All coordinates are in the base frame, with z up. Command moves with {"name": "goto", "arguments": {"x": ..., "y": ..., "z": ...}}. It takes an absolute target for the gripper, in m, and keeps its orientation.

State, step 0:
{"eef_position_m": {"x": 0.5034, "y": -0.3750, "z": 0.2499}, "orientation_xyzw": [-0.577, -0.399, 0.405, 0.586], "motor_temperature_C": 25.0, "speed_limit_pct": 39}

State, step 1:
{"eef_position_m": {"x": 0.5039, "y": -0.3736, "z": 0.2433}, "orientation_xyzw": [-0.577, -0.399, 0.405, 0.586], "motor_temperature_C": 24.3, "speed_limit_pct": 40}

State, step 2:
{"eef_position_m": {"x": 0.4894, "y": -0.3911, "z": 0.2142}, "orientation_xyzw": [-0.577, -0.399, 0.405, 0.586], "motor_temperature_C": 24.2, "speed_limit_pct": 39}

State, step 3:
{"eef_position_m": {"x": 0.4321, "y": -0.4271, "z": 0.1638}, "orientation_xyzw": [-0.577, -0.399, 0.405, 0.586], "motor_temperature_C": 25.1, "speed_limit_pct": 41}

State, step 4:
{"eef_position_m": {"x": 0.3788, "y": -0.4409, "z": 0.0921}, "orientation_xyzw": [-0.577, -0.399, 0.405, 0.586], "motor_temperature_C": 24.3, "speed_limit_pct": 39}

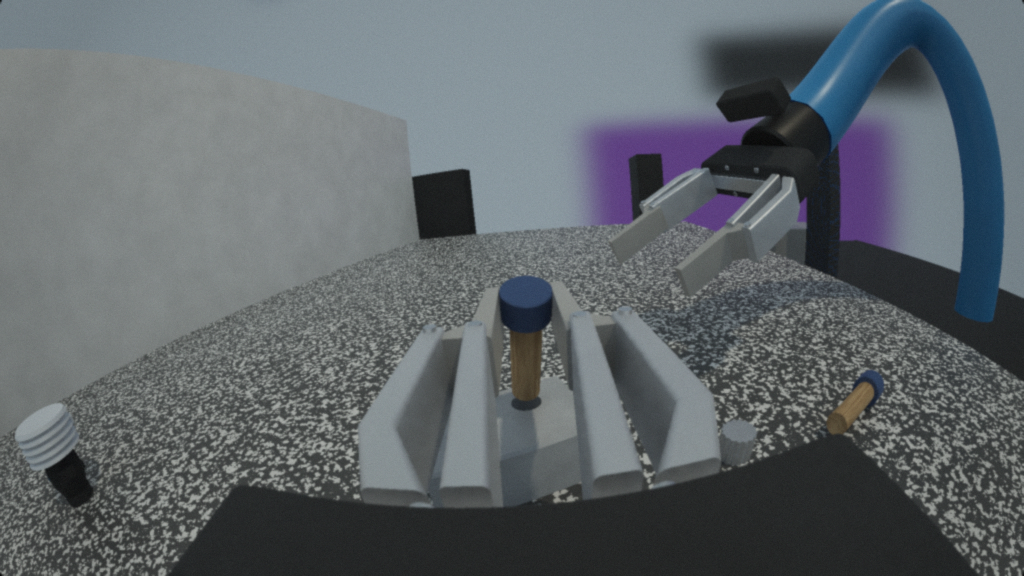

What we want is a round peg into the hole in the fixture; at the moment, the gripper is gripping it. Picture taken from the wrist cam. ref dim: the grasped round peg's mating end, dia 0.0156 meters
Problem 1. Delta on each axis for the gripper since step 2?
{"x": -0.1106, "y": -0.0498, "z": -0.1221}

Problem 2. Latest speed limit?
39%

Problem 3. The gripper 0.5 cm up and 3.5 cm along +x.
{"name": "goto", "arguments": {"x": 0.4138, "y": -0.4409, "z": 0.0971}}

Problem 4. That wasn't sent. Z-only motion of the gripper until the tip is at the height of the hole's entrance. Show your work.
Now at {"x": 0.3788, "y": -0.4409, "z": 0.0921}
Move by {"x": 0.0000, "y": 0.0000, "z": -0.0050}
x: 0.3788 + 0.0000 = 0.3788
y: -0.4409 + 0.0000 = -0.4409
z: 0.0921 - 0.0050 = 0.0871
=> {"name": "goto", "arguments": {"x": 0.3788, "y": -0.4409, "z": 0.0871}}
